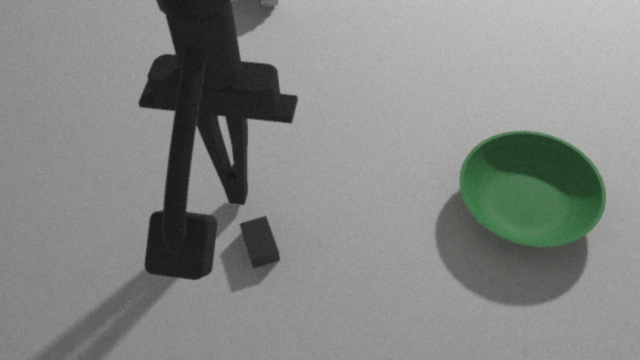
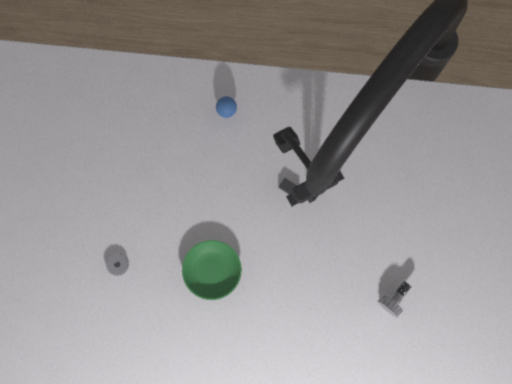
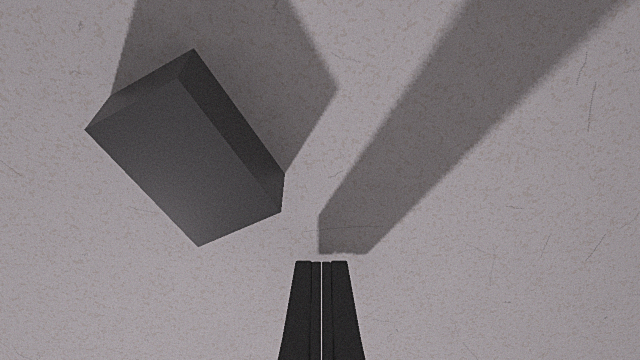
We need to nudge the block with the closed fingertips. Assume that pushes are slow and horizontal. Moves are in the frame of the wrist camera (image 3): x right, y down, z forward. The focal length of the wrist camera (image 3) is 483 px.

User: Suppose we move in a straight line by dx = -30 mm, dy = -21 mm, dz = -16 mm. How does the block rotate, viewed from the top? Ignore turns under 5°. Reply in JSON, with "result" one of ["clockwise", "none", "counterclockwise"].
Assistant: {"result": "clockwise"}
